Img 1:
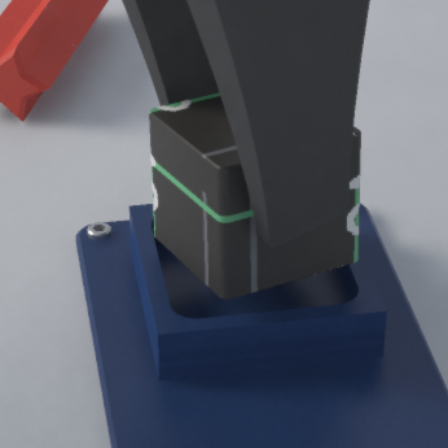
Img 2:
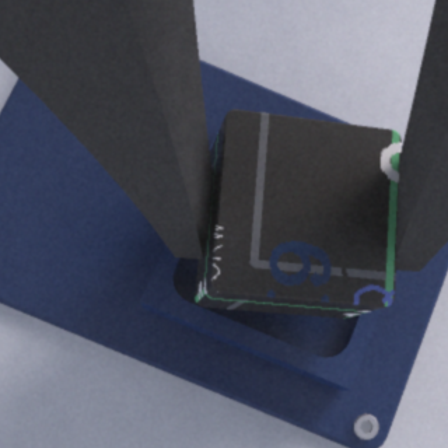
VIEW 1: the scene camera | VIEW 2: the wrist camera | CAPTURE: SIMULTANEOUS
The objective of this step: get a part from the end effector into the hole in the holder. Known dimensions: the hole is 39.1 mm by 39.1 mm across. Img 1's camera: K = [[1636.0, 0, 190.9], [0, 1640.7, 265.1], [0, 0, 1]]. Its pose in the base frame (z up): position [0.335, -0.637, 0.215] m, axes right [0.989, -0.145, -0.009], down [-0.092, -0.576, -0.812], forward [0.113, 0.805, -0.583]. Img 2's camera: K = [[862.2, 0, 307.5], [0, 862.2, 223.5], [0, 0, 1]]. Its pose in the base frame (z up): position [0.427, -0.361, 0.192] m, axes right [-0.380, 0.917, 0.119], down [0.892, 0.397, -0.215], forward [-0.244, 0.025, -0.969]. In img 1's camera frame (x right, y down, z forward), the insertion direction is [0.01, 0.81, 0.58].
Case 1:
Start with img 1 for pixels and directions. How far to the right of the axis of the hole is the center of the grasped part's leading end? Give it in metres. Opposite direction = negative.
0.0006

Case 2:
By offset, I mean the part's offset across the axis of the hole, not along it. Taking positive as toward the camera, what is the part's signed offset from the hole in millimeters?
+2.4 mm

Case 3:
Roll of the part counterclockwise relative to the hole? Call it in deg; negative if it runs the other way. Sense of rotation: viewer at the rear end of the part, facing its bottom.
18.7

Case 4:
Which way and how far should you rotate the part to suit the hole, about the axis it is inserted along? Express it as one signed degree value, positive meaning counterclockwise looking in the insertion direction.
-18.7°

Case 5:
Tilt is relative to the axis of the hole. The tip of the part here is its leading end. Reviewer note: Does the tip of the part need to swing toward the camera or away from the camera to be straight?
The tip needs to swing 6.0° away from the camera.

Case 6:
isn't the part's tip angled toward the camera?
yes
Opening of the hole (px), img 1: (251, 255)
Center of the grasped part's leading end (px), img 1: (254, 248)
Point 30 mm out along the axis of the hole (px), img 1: (253, 133)
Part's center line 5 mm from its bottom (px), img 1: (254, 226)
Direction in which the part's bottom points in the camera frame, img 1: [0.03, 0.87, 0.49]
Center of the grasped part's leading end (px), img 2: (279, 235)
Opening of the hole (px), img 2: (288, 242)
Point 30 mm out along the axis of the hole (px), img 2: (305, 210)
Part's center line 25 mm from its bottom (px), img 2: (305, 212)
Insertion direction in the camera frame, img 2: [-0.12, 0.21, 0.97]
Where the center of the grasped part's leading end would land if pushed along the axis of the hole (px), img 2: (277, 238)
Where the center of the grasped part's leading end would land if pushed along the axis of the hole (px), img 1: (254, 262)
